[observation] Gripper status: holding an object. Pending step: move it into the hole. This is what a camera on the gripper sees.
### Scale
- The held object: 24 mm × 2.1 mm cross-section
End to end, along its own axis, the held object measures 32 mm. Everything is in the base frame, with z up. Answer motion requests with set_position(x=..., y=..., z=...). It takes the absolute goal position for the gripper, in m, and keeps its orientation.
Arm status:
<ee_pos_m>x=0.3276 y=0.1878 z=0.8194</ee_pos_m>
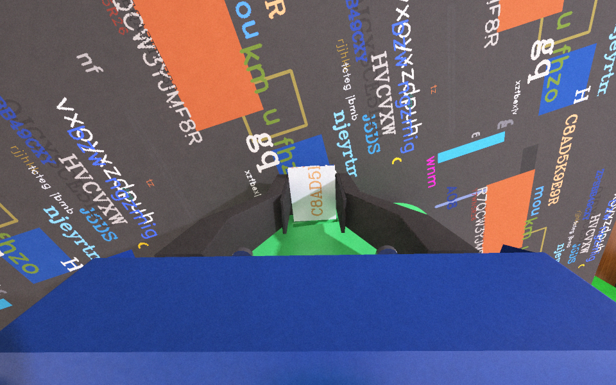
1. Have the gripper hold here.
set_position(x=0.3276, y=0.1878, z=0.8194)
